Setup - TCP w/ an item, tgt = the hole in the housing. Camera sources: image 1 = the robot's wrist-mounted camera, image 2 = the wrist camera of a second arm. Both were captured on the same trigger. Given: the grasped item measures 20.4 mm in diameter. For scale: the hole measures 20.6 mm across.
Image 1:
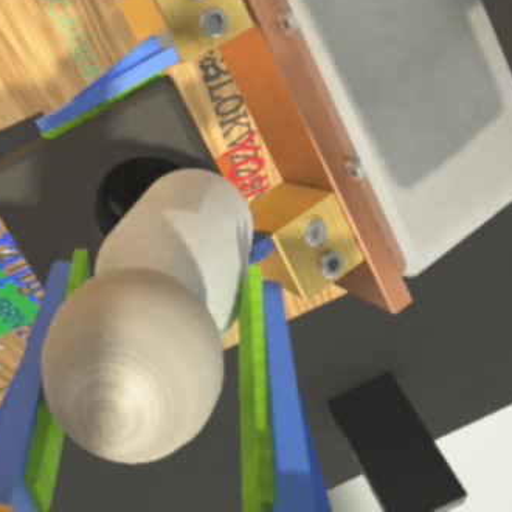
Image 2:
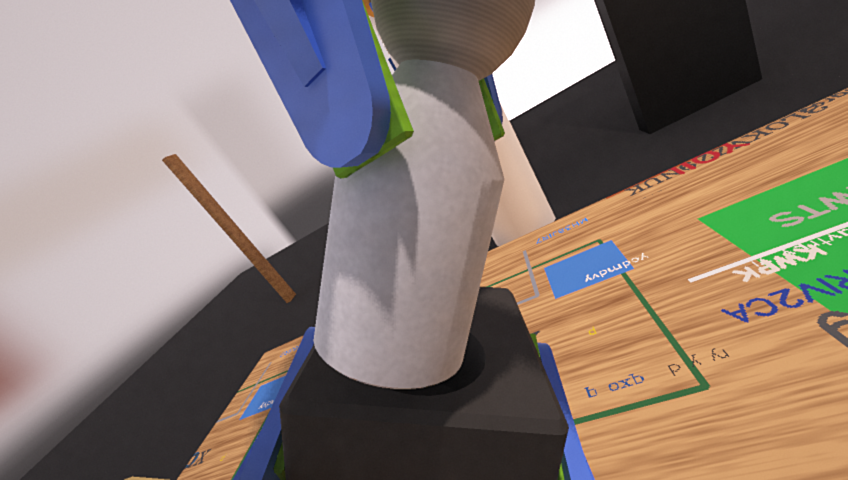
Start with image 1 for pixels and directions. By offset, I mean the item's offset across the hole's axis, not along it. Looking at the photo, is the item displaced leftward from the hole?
No

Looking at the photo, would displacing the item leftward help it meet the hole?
Yes

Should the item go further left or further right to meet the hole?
left

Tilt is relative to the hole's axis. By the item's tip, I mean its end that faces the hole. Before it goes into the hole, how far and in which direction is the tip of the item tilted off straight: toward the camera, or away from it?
3° away from the camera

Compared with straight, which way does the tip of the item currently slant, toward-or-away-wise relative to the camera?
Away from the camera

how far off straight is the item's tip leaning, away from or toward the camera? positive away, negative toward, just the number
+3°

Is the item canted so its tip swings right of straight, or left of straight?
Right

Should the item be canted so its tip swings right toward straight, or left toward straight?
Left
